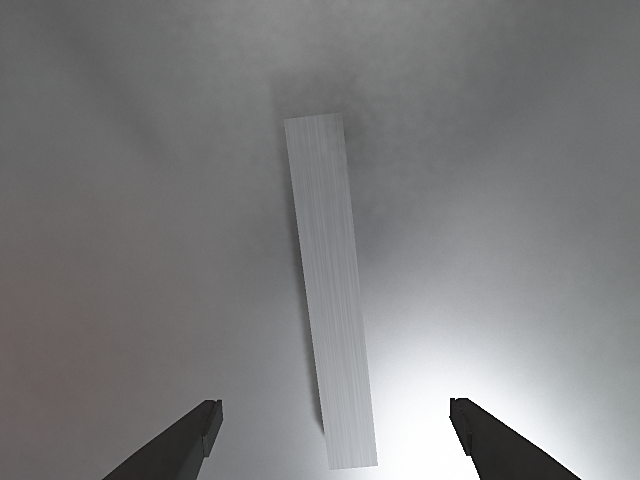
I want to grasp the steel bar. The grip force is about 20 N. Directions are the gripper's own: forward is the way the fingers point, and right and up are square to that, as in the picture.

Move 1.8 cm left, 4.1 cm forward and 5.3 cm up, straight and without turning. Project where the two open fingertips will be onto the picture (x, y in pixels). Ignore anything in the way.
(191, 217) and (376, 213)

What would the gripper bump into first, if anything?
Nothing

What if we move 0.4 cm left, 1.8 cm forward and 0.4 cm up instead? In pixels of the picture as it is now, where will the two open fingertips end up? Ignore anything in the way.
(222, 369) and (423, 367)

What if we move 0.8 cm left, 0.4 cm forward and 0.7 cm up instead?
(198, 383) and (420, 381)

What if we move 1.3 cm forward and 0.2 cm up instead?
(231, 380) and (438, 377)
